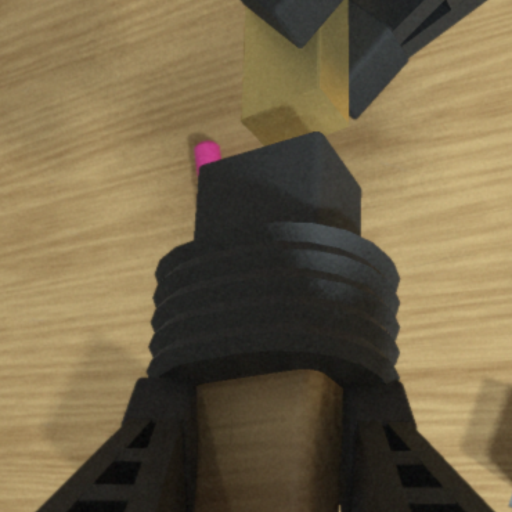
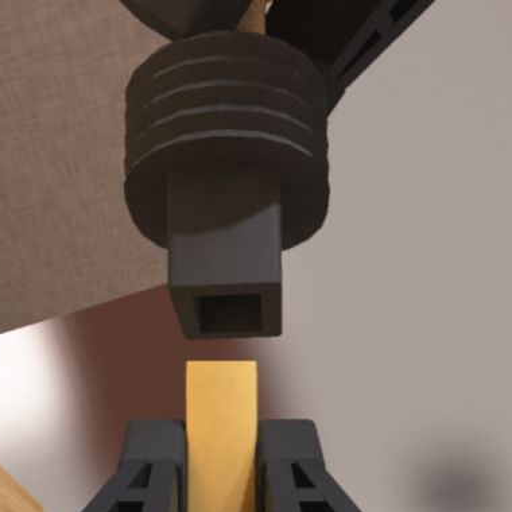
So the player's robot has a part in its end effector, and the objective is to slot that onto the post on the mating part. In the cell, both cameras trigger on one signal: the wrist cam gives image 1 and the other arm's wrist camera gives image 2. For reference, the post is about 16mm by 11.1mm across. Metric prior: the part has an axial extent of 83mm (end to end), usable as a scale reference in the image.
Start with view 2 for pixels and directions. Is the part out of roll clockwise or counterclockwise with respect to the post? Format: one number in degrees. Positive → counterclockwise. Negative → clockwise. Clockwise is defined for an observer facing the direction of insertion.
-4.4

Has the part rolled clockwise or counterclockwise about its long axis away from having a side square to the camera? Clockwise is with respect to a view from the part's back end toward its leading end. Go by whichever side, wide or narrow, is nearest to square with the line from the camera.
clockwise

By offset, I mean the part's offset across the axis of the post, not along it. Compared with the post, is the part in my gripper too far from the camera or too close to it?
It's too far from the camera.

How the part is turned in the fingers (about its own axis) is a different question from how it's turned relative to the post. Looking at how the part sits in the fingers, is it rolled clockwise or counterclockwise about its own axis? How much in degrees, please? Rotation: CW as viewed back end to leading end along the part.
28.3° counterclockwise

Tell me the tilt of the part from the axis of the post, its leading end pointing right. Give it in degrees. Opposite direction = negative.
0.4

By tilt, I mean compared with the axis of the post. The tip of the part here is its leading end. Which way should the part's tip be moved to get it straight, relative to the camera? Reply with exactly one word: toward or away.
away

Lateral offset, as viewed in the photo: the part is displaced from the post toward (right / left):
Right

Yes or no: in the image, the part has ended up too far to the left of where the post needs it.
No
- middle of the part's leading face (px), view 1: (281, 177)
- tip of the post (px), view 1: (295, 123)
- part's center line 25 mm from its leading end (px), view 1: (275, 311)
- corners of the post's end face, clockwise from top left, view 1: (239, 120), (319, 86), (350, 125), (273, 155)
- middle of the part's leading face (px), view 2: (229, 314)
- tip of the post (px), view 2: (221, 375)
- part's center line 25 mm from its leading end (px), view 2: (227, 179)
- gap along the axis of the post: 11.3 mm
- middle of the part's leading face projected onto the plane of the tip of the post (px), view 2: (229, 378)
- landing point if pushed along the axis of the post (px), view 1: (282, 122)
